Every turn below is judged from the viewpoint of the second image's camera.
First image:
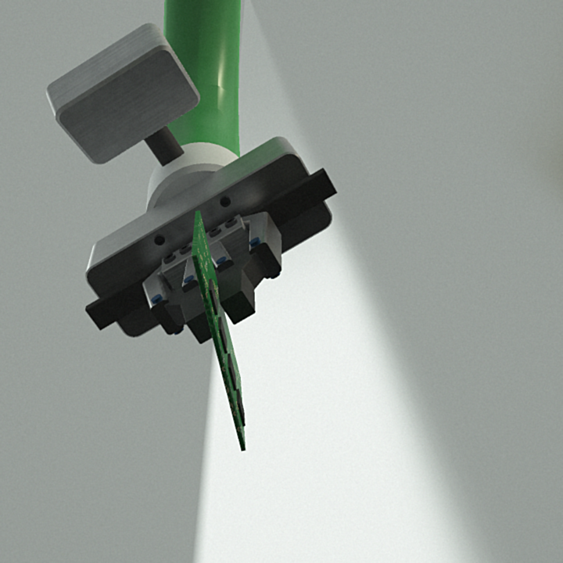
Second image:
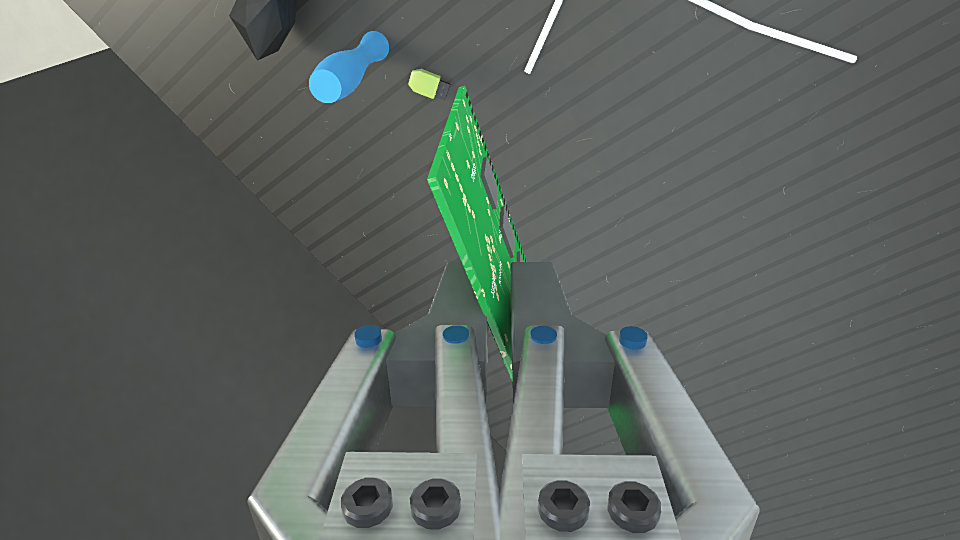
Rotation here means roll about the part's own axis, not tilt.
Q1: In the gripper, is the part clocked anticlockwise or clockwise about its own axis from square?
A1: anticlockwise
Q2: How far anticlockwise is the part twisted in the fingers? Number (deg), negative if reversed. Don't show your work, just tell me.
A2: 18.0
